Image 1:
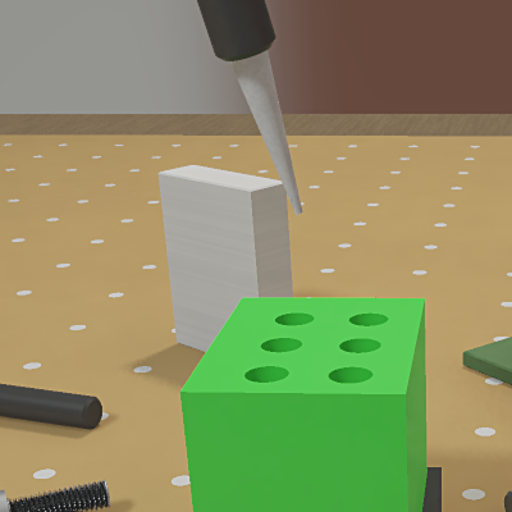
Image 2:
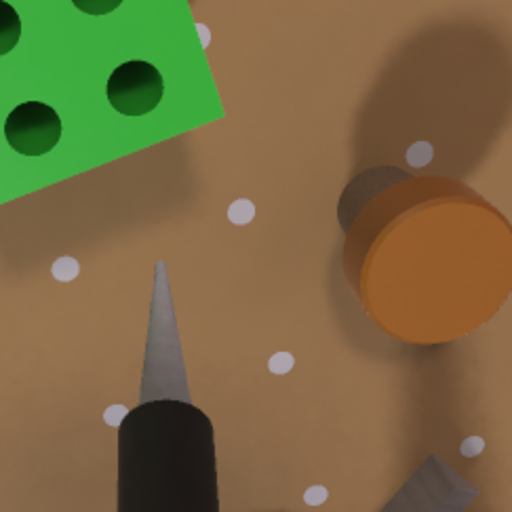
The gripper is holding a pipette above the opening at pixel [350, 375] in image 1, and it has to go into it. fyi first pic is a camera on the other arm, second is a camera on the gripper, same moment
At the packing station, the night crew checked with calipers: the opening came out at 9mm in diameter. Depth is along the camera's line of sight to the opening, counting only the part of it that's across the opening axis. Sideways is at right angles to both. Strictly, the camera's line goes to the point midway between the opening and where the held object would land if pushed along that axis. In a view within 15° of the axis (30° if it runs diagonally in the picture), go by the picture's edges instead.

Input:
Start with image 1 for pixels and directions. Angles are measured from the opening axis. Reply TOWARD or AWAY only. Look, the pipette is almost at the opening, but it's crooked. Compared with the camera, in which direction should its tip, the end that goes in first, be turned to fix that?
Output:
TOWARD

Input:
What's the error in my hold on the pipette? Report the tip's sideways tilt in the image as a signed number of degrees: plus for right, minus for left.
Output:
14°

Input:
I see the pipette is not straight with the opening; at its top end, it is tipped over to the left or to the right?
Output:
It is tipped to the left.

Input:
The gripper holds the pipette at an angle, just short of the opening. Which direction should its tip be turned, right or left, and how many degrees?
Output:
Left, 14 degrees

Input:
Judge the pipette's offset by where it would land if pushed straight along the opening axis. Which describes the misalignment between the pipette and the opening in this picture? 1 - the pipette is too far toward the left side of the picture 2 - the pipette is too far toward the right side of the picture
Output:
1

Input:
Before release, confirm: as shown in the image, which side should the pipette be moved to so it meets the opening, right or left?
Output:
Right

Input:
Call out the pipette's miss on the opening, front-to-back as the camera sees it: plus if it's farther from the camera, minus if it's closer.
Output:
-11 mm

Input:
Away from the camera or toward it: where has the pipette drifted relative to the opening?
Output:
Toward it

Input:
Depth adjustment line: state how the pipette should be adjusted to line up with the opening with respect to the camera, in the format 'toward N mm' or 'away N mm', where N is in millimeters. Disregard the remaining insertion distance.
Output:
away 11 mm
